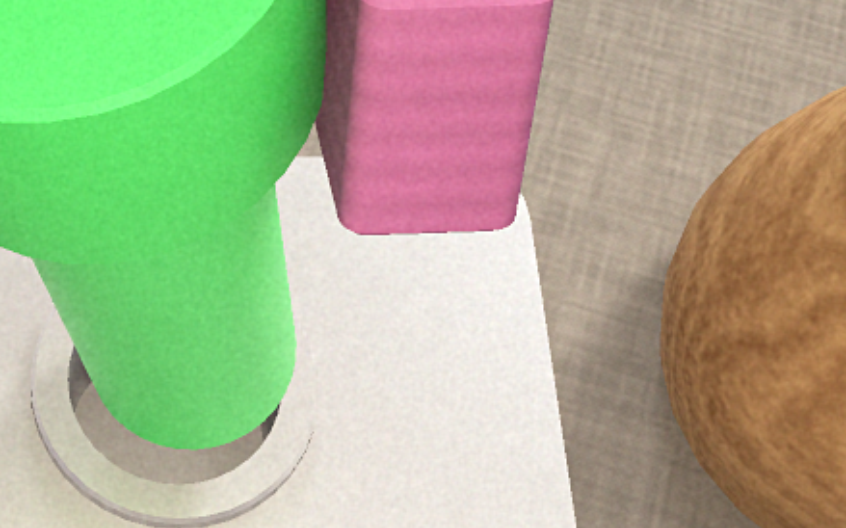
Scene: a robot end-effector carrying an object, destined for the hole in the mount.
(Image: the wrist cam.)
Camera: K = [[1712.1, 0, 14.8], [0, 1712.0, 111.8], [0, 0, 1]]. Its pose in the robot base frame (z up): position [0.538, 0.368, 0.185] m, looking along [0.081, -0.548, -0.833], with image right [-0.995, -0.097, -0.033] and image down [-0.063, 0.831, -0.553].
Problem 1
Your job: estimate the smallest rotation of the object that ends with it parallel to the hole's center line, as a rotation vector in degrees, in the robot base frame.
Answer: [3, -9, 1]
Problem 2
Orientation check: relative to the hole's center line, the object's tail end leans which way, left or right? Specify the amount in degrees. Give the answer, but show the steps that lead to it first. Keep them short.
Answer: Tip at (192, 350)
50 mm back along its center line: (117, 107)
If it were straight, that would be at (235, 79)
The difference has a component of 111.6 px left
At about 15.3 px/mm, that's 111.6 / 15.3 = 7.3 mm
Its tail end leans asin(7.3 / 50) = 8° that way, so its tip points right
Answer: Left, 8°
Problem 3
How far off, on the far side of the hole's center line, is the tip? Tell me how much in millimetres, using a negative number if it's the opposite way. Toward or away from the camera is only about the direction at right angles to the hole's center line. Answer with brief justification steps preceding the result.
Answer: Tip at (192, 350), hole at (174, 379)
Gap along the axis ≈ 7.2 mm
Pushed straight in, it lands at (187, 377)
Its miss has a component of 4.5 px away from the camera
Scale that way ≈ 10.0 px/mm
Offset = 4.5 / 10.0 = 0.4 mm
Answer: 0.4
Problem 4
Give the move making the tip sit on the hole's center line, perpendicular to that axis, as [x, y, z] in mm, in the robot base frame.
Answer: [1.2, 0.3, 0.0]
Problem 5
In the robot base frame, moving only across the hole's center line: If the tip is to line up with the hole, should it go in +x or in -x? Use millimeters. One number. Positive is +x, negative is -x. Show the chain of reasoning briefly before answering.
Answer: Move right ≈ -1.2 mm, along [-1.00, 0.09, -0.02]
Move away from the camera ≈ -0.4 mm, along [-0.09, -0.99, 0.09]
x: -1.2 × -1.0 + -0.4 × -0.09 = 1.2 mm
Answer: 1.2
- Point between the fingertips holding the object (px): (82, 109)
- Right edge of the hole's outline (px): (281, 397)
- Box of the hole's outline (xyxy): [68, 281, 281, 483]
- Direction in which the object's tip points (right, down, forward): [0.19, 0.44, 0.88]
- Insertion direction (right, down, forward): [0.03, 0.48, 0.88]
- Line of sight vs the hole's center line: 20°
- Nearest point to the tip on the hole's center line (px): (178, 352)
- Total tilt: 9°
